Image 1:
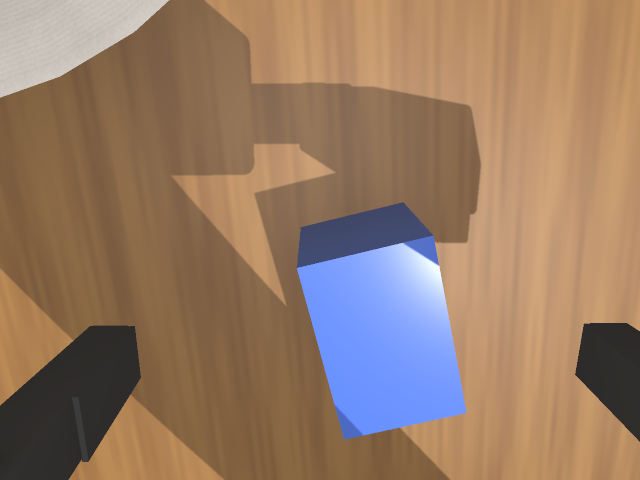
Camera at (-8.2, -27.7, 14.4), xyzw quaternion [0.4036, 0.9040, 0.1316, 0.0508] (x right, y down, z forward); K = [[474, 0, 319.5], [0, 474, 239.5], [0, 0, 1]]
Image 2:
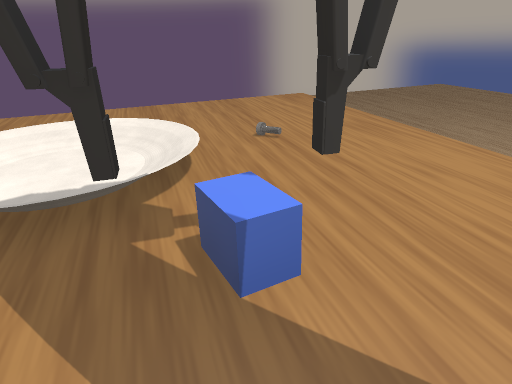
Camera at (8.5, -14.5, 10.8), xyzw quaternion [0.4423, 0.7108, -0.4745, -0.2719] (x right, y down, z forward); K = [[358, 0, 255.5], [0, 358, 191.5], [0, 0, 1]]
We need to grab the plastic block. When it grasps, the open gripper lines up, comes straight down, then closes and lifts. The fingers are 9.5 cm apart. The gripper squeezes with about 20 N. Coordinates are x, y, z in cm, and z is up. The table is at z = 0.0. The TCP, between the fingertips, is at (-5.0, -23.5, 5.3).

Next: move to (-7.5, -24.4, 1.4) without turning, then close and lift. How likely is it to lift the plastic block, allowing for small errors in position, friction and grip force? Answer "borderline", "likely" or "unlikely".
unlikely

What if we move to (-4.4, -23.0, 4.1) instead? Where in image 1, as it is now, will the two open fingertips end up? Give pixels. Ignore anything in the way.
(157, 357) and (545, 354)

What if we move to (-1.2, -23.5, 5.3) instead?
(40, 462) and (451, 458)

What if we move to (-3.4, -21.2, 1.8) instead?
(210, 373) and (523, 371)
